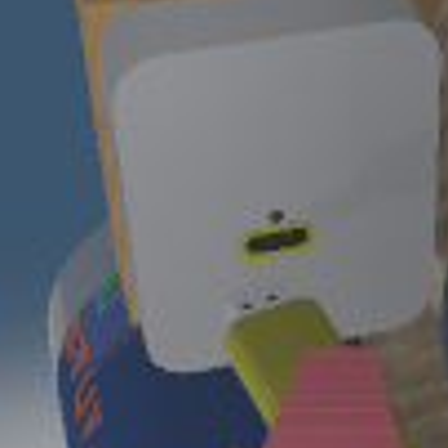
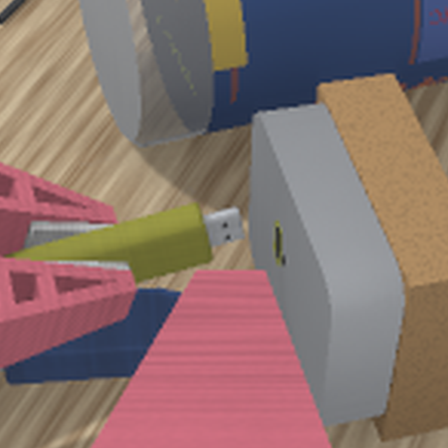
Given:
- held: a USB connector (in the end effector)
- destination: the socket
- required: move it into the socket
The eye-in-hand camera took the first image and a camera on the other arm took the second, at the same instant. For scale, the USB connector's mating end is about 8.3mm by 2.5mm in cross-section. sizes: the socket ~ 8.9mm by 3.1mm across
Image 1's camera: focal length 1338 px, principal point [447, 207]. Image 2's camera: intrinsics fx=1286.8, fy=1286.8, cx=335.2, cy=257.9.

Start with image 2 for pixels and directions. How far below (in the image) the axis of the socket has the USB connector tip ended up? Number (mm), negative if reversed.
-5.4
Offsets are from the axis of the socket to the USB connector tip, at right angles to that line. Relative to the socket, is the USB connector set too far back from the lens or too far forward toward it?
Too far forward toward the lens, 2.6 mm.
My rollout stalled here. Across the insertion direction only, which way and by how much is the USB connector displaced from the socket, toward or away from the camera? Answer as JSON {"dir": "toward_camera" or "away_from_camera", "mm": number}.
{"dir": "toward_camera", "mm": 2.6}
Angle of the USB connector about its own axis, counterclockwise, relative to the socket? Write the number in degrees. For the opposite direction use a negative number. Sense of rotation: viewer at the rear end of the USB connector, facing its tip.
-1
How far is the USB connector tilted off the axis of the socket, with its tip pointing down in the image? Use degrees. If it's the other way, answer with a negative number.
-6
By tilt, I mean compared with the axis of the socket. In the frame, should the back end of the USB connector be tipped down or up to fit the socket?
up
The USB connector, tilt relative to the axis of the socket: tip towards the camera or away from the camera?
towards
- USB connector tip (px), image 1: [250, 293]
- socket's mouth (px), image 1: [277, 240]
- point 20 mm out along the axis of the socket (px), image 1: [315, 336]
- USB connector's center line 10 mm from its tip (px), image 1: [280, 341]
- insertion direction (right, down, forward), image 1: [-0.33, -0.59, 0.74]
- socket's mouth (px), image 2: [278, 243]
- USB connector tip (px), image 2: [241, 222]
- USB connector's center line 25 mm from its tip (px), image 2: [114, 257]
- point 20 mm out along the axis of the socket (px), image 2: [178, 261]
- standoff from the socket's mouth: 7.0 mm
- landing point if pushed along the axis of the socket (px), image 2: [276, 216]
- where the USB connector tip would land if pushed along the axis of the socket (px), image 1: [238, 261]
